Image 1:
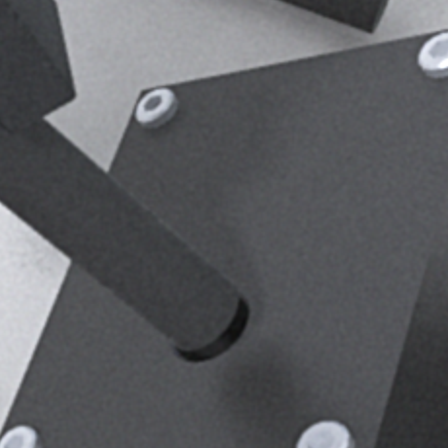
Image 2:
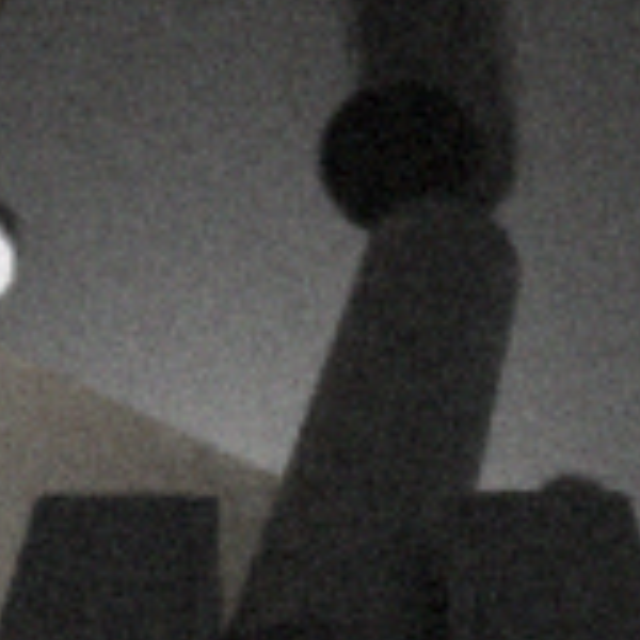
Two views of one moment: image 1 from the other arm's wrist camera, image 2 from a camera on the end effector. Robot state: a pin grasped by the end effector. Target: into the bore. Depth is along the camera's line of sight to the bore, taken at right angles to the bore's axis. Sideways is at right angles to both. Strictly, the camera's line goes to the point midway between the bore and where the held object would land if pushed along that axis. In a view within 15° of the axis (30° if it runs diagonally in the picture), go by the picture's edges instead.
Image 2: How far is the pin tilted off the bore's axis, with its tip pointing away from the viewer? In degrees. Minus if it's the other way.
1

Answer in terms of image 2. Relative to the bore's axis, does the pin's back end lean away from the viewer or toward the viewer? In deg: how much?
Toward, 1°

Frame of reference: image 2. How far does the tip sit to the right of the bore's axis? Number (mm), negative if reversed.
2.0

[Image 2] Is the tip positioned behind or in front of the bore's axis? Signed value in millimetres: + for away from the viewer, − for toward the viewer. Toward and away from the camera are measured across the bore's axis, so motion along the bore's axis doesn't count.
5.3

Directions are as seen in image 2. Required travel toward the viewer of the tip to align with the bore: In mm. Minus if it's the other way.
5.3
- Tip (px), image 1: (204, 313)
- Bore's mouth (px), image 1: (209, 325)
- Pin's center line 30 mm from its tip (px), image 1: (38, 174)
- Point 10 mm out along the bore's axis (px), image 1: (170, 279)
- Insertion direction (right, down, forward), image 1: [0.57, 0.55, 0.61]
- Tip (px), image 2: (441, 271)
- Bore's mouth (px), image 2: (401, 159)
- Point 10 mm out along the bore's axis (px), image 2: (405, 215)
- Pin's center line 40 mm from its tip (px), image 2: (356, 571)
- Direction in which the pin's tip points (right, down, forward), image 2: [0.18, -0.20, 0.96]
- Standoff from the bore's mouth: 6.9 mm
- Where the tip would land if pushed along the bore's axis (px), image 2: (437, 230)
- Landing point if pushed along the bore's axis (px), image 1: (231, 346)
